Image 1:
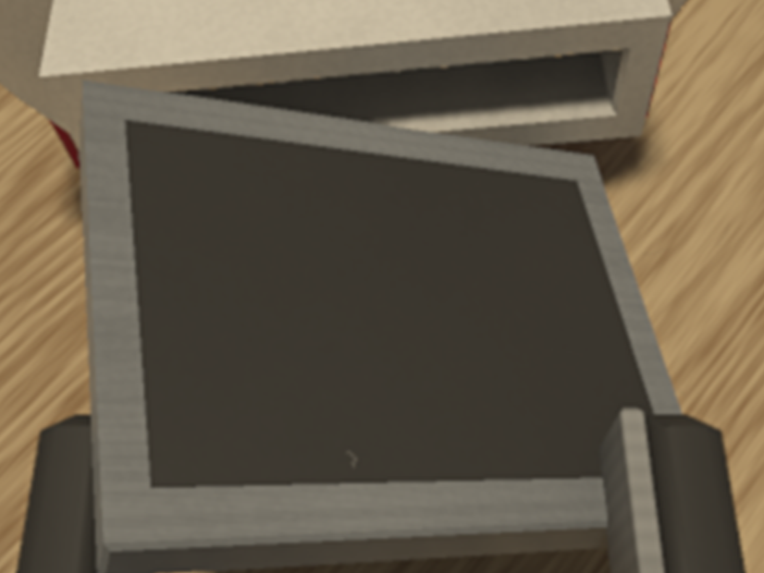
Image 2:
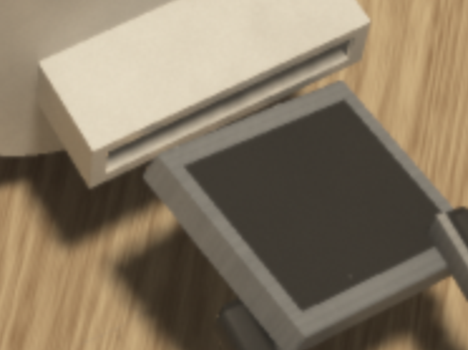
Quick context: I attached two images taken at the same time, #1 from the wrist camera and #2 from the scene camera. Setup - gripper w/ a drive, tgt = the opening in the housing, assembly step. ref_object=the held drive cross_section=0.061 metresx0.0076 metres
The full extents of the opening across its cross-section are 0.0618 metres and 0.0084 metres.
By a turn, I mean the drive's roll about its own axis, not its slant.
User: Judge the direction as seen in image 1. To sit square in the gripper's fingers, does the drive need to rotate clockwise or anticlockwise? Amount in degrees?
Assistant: 20° anticlockwise
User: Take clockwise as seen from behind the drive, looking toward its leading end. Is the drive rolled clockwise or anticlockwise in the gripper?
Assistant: clockwise
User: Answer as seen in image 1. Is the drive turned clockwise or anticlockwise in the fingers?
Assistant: clockwise
